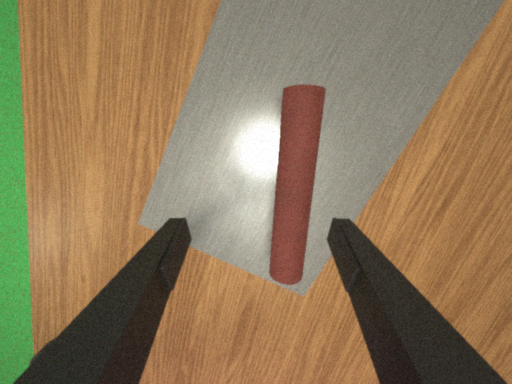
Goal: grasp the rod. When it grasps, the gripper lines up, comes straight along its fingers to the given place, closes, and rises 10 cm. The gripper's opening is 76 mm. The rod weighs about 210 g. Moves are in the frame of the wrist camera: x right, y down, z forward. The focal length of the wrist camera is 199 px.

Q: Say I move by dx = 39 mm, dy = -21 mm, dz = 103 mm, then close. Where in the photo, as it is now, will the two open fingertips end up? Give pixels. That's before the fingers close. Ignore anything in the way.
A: (258, 191) and (330, 191)

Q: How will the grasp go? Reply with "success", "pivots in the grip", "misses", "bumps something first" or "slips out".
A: success

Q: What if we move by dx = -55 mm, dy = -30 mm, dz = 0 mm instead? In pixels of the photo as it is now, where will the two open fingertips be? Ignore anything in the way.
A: (88, 173) and (227, 173)

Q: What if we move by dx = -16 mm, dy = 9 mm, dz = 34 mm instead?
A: (183, 232) and (289, 232)
